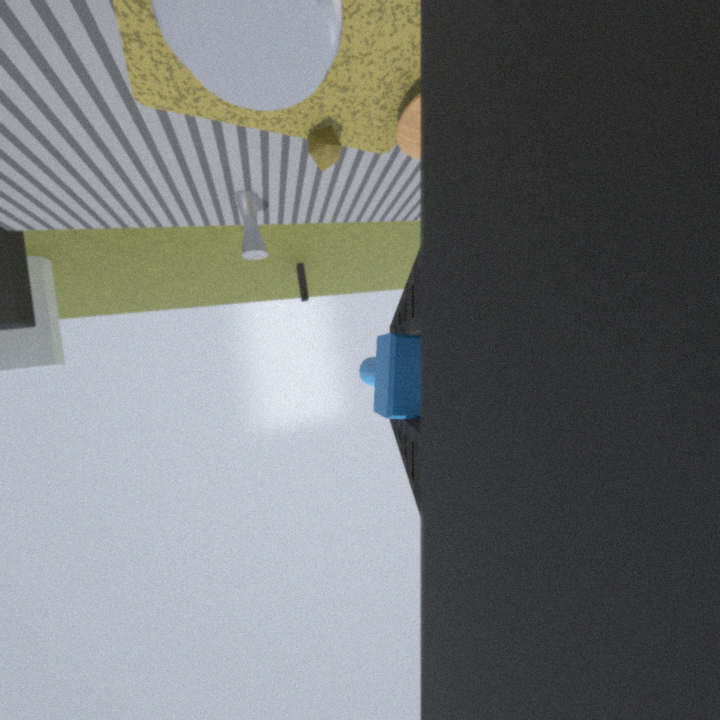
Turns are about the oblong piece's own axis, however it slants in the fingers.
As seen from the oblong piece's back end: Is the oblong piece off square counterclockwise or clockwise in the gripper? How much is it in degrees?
clockwise, 3°
